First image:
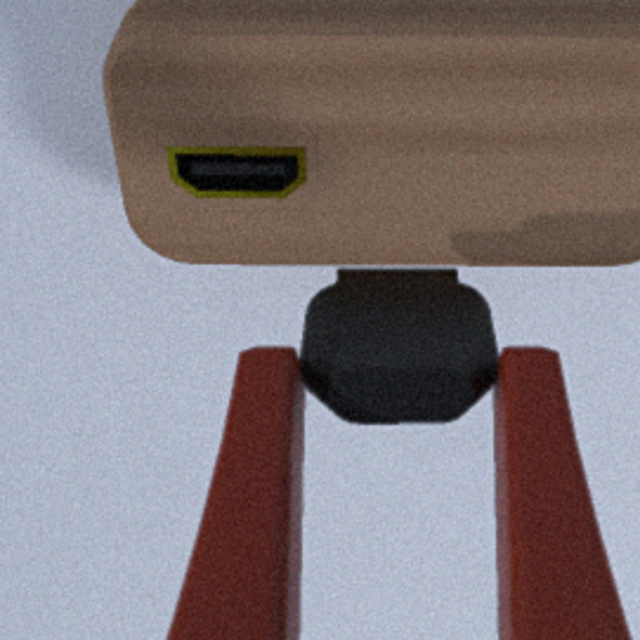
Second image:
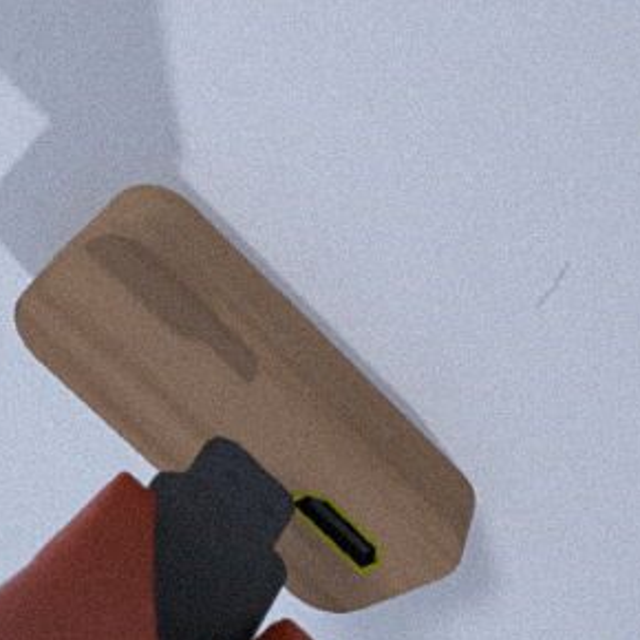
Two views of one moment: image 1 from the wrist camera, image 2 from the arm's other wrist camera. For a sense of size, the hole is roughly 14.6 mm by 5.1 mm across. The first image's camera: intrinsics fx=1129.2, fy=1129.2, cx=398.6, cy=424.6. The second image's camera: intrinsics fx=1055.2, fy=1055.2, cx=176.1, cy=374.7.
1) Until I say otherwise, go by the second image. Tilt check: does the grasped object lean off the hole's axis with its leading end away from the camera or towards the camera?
Towards
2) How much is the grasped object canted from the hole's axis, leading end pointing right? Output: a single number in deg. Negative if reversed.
6
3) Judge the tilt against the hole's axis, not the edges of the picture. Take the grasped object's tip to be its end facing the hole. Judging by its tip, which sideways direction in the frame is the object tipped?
Right
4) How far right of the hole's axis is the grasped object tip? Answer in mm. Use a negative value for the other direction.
-13.0
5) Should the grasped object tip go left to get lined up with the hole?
No
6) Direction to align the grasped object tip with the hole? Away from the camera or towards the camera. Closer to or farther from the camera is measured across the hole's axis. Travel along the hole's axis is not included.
Away
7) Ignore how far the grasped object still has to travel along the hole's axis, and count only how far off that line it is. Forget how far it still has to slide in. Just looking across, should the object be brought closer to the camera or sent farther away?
farther away
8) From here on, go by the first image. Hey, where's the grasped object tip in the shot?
(397, 285)
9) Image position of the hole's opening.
(238, 173)
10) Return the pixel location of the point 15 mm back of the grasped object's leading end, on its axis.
(398, 343)
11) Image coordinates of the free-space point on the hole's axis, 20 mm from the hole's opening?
(218, 267)
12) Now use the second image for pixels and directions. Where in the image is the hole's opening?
(339, 530)
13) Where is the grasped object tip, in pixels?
(256, 472)
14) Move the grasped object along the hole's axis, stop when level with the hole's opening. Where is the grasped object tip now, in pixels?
(284, 416)
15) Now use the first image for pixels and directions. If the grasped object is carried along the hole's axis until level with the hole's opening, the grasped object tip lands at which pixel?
(397, 233)
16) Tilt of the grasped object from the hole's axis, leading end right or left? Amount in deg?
1° right
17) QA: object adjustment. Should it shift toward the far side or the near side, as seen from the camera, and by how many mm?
Near side, 5.8 mm
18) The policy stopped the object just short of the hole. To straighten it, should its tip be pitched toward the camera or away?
Its tip should be pitched toward the camera.
